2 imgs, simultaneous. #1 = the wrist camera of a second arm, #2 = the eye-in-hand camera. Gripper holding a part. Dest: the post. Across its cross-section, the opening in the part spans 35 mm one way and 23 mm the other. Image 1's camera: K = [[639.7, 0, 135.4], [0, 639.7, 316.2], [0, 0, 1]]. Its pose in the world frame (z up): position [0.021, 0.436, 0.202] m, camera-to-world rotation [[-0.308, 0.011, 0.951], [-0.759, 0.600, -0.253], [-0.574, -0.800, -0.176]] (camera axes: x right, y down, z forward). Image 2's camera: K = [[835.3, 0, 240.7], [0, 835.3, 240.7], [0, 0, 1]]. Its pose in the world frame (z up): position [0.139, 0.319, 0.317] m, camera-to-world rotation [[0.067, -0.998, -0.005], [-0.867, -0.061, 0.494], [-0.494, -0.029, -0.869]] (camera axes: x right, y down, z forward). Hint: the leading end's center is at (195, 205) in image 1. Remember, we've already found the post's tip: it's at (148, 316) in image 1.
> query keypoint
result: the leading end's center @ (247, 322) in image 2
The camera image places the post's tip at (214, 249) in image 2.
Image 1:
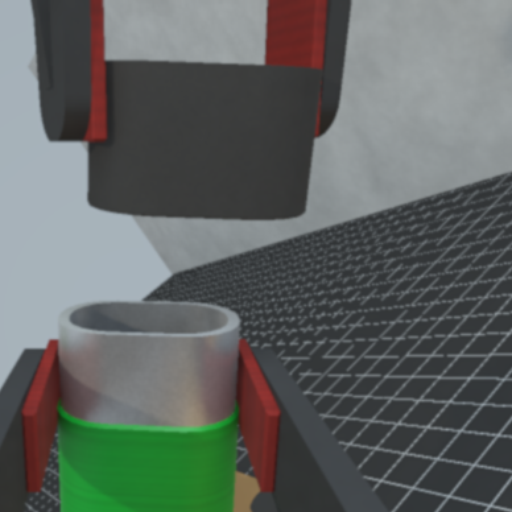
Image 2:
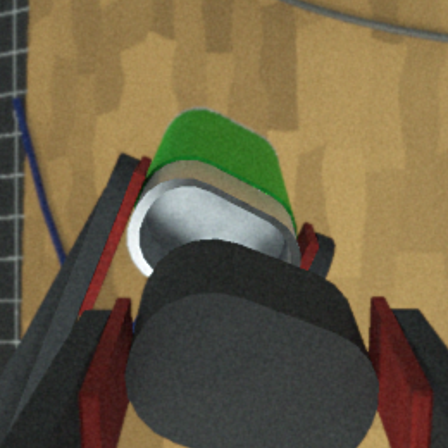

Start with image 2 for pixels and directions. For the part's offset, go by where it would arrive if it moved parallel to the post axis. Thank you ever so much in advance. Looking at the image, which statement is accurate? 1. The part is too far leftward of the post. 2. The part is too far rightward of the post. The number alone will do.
2

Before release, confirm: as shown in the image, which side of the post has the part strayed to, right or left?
Right

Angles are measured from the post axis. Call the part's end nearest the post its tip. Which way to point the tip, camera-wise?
Away from the camera.

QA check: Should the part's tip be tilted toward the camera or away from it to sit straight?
The tip should be tilted 3° away from the camera.

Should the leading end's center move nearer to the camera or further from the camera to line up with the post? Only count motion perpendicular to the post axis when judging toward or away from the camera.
nearer

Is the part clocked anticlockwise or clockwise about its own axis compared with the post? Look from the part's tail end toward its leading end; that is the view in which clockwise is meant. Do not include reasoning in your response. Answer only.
anticlockwise

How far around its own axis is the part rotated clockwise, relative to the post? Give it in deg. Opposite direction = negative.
-5

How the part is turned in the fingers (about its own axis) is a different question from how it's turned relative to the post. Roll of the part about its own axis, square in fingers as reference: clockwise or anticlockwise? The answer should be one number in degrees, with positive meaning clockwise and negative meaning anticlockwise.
+23
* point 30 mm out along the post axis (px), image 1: (149, 154)
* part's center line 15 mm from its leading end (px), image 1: (200, 116)
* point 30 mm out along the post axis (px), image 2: (211, 306)
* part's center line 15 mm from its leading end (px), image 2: (251, 364)
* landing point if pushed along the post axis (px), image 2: (245, 280)
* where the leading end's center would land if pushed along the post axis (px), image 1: (191, 322)

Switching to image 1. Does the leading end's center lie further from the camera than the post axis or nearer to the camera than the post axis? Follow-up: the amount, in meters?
0.0030 m nearer

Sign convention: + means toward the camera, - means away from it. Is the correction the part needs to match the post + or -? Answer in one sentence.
The correction is -.
